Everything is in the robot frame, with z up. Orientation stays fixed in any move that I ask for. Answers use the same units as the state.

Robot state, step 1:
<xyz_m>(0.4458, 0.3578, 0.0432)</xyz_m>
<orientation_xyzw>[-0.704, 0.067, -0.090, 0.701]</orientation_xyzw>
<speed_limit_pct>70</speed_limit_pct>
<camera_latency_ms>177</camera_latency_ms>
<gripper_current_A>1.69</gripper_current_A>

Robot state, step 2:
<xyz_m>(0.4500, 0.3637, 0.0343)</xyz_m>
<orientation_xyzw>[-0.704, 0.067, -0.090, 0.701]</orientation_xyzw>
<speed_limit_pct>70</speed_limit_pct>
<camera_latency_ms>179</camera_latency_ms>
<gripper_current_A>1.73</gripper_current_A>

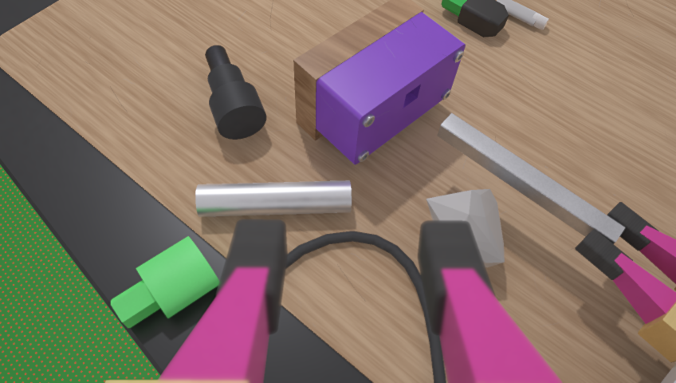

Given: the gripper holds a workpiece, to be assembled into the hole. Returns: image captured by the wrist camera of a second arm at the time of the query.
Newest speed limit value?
70%

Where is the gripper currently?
(0.4500, 0.3637, 0.0343)
